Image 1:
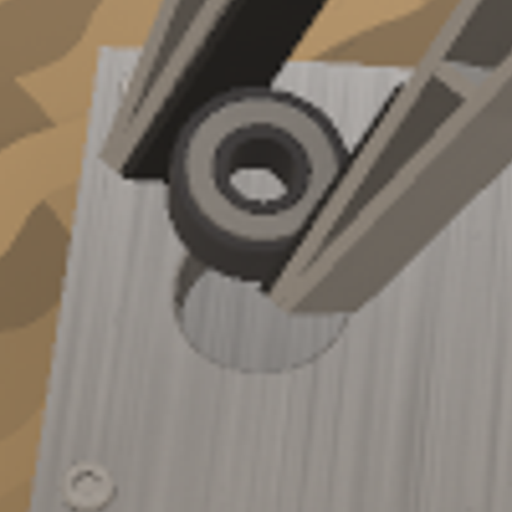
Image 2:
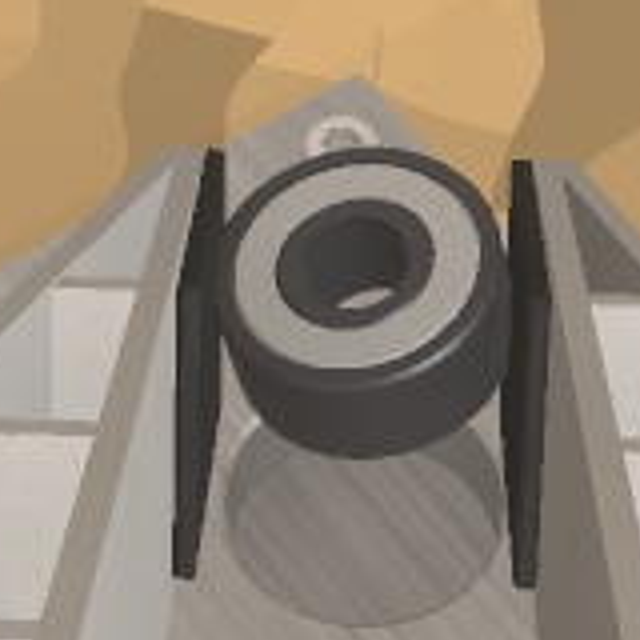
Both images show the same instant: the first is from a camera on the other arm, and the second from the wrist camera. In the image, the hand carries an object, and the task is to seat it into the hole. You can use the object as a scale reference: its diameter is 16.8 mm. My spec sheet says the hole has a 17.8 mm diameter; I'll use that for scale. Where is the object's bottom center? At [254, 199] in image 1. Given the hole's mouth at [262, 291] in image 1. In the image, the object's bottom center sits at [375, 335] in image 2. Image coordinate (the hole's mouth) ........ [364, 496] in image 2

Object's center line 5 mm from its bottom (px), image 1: [259, 179]
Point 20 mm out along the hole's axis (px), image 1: [252, 197]
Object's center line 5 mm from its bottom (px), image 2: [361, 286]
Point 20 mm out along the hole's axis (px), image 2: [371, 316]
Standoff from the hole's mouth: 18.7 mm
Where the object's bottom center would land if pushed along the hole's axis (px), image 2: [368, 502]
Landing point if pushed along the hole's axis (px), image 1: [263, 287]
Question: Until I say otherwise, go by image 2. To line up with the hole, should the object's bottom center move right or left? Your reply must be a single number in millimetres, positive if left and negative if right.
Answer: 0.3
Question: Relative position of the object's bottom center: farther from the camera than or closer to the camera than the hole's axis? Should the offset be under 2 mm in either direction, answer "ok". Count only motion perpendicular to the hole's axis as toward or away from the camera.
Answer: ok
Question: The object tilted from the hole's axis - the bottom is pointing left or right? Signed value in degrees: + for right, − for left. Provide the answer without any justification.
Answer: 10.3
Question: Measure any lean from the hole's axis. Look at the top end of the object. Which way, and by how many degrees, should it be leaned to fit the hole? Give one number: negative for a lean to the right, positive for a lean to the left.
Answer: -10.3°
